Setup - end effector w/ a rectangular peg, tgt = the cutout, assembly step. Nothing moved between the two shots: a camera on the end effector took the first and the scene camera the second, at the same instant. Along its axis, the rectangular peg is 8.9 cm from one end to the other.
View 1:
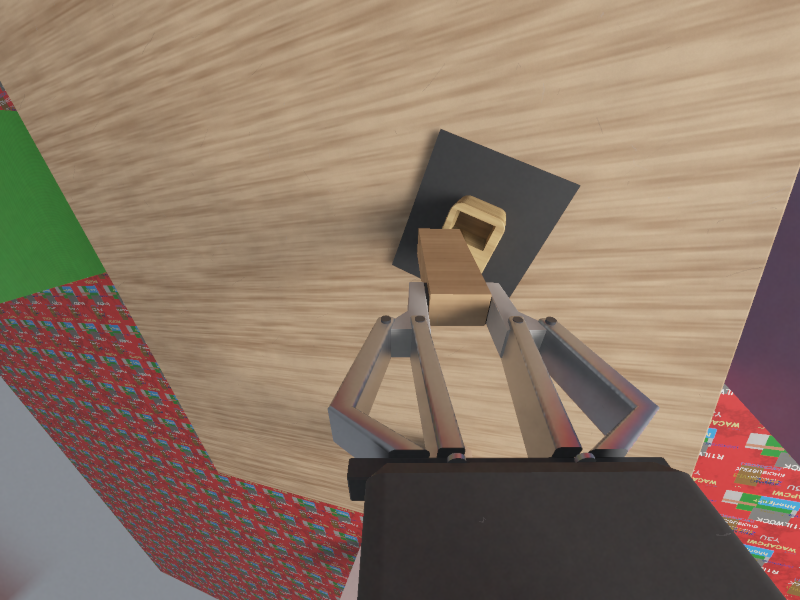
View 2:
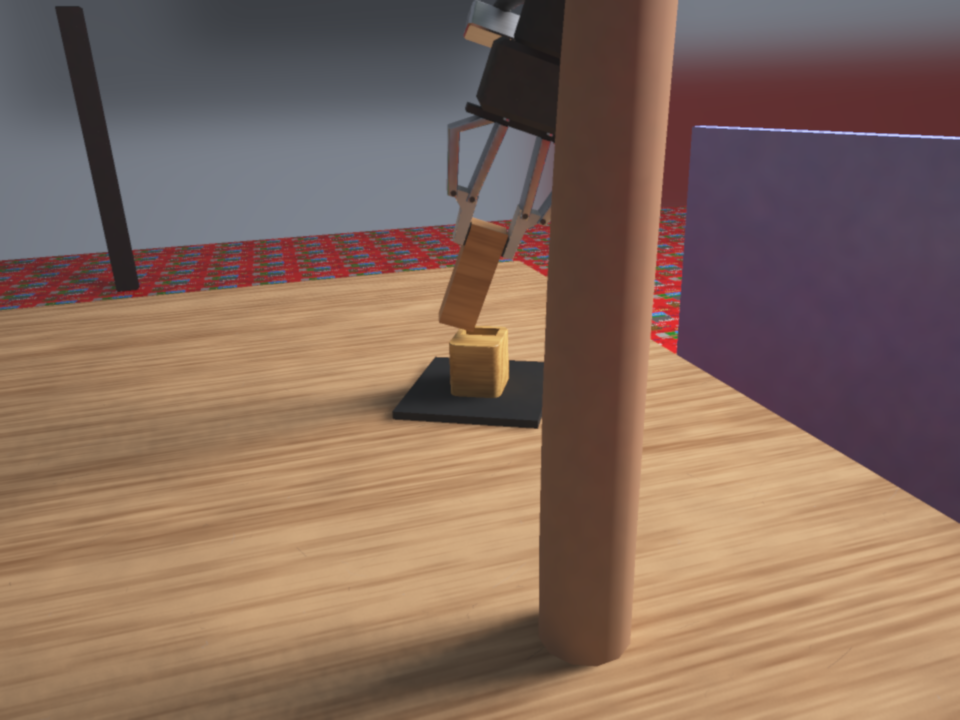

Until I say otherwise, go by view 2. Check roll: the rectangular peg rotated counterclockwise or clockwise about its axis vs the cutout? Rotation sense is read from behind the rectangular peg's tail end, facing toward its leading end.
counterclockwise
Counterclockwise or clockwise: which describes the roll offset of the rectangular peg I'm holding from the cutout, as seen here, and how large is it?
Counterclockwise, 17°.
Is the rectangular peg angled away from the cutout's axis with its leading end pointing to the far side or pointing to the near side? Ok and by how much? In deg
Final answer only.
6° to the far side
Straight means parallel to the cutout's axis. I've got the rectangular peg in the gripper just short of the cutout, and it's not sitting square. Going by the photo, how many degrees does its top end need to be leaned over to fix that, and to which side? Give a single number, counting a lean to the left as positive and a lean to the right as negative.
20°
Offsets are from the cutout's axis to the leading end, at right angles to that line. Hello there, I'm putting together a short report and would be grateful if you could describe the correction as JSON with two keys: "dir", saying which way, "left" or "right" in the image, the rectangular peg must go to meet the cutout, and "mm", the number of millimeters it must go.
{"dir": "right", "mm": 21.3}
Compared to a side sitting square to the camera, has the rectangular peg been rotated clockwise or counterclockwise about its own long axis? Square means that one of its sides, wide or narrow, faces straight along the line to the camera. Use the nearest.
counterclockwise
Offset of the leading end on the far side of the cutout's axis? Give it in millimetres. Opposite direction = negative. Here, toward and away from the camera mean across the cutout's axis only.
-9.6
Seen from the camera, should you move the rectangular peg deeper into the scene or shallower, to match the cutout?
Deeper
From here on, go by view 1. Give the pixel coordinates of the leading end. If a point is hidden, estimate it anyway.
[437, 241]
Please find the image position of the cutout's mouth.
[470, 230]
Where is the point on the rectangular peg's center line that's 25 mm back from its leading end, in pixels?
[442, 256]
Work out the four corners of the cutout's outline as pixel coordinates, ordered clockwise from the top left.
[457, 209], [495, 226], [482, 251], [446, 234]
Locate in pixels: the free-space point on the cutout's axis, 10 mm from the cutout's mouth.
[468, 233]
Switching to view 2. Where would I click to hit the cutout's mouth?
[480, 331]
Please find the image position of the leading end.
[455, 322]
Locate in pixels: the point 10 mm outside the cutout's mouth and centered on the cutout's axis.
[480, 320]
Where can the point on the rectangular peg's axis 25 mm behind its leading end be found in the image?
[464, 296]
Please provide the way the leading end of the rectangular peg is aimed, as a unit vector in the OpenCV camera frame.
[-0.32, 0.85, 0.41]
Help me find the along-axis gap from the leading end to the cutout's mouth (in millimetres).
11.8
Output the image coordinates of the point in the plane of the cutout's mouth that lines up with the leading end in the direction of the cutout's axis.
[456, 335]
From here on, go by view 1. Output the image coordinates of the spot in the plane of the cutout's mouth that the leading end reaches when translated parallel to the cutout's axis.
[441, 237]
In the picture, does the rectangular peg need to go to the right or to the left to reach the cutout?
It needs to go to the right.
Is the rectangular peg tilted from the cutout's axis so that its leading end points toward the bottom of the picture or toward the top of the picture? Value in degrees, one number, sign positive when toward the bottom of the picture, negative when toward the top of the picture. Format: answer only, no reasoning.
-8
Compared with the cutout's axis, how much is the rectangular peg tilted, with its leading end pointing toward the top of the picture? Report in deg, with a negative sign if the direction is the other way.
+8
